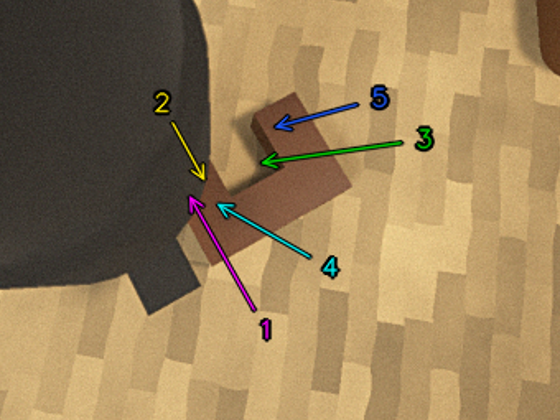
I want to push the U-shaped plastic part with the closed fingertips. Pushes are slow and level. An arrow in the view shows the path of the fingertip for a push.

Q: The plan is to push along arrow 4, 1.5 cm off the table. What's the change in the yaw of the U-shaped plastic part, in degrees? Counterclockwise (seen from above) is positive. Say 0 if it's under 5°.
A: -28
